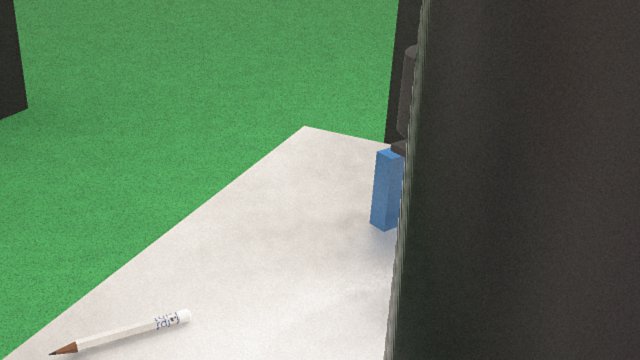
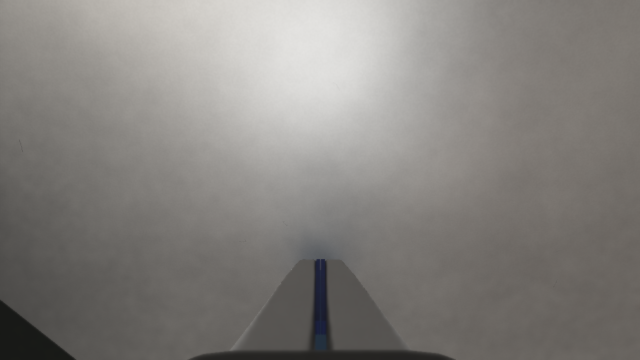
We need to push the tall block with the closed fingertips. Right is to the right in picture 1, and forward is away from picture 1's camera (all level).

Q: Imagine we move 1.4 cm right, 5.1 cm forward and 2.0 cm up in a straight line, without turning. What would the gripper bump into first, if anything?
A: Nothing
